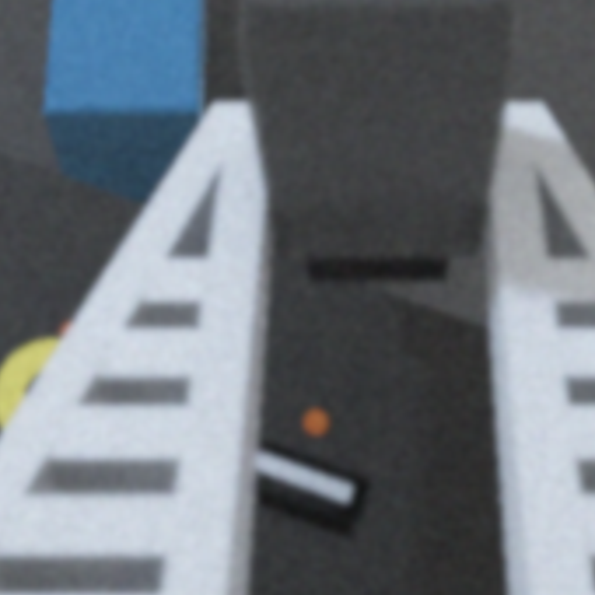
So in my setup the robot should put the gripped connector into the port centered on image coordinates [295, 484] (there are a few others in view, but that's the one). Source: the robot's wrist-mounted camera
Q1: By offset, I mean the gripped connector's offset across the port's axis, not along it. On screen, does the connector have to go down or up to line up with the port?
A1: Down
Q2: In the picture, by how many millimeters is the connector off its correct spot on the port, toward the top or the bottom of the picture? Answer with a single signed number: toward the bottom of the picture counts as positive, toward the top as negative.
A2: -17.2 mm
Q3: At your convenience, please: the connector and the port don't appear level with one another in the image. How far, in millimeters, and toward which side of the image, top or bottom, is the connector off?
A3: Toward the top, 17.2 mm
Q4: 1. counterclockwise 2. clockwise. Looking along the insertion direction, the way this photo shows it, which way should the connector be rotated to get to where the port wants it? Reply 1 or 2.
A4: 2
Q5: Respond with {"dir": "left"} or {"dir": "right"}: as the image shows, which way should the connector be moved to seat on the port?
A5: {"dir": "left"}
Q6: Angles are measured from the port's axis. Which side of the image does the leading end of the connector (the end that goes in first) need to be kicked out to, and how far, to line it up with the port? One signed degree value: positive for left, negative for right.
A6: 6°
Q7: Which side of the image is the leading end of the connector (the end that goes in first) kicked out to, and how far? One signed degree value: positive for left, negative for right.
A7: -6°
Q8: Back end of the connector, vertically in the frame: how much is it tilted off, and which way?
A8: 4°, up
